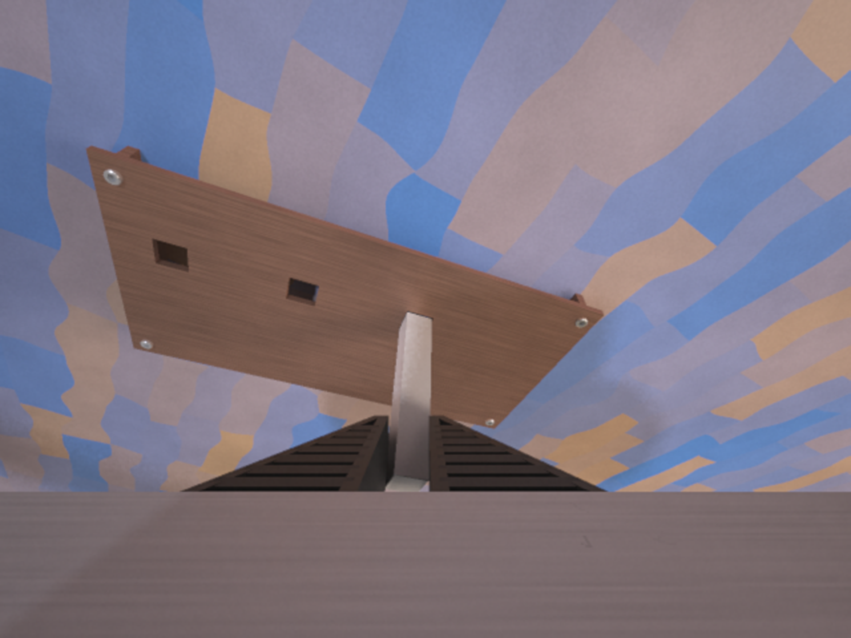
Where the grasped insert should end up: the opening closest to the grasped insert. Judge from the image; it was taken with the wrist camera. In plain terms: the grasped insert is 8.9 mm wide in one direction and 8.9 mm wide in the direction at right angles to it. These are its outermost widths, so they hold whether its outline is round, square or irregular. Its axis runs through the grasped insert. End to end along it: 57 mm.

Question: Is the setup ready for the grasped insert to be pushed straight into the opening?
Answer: Yes. It's lined up and straight, so slide it straight in.

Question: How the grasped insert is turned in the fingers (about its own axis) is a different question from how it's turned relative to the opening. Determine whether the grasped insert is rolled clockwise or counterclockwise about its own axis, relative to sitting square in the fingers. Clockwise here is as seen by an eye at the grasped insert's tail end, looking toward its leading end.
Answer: clockwise

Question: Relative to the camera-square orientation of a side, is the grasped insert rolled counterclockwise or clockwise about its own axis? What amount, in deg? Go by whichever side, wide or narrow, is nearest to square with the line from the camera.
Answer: clockwise, 17 degrees
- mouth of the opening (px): (416, 323)
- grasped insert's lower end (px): (415, 323)
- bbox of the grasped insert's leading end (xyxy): [399, 311, 431, 335]
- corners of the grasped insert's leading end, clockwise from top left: (407, 311), (431, 318), (422, 335), (399, 328)
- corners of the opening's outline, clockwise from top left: (407, 310), (433, 318), (424, 336), (398, 329)
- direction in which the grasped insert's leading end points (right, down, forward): [0.02, -0.69, 0.72]
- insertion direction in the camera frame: [0.02, -0.69, 0.72]

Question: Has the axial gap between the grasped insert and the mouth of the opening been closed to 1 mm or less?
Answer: yes
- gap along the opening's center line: 0.2 mm
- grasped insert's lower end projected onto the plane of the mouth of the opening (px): (415, 323)
